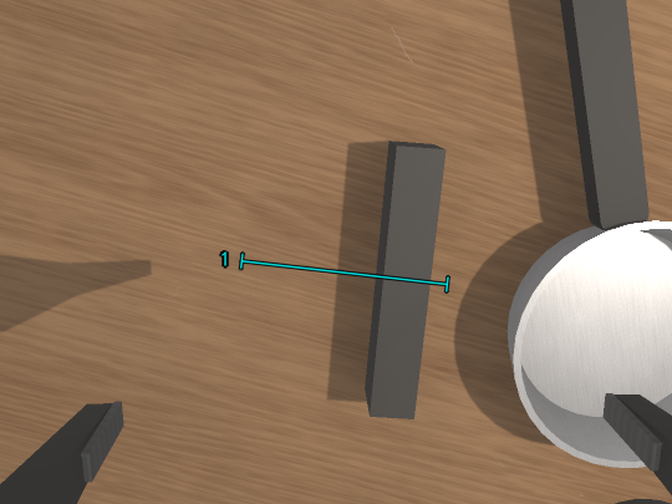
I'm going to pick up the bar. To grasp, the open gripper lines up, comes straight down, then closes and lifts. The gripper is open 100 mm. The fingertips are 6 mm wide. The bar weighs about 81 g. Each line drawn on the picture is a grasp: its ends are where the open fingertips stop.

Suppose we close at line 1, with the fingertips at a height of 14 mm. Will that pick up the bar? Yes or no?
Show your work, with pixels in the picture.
Open fingertips: (241, 261) and (447, 284)
Way in: clear.
The fingers overlap it by 17 mm from their tips.
Width at the pads: 21 mm
Once gripped, the pads press on it head-on.
Weight: about 81 g
Center of mass: (401, 280), 1 mm horizontally from the middle of where it's gripped
The pads can hold that.
Answer: Yes
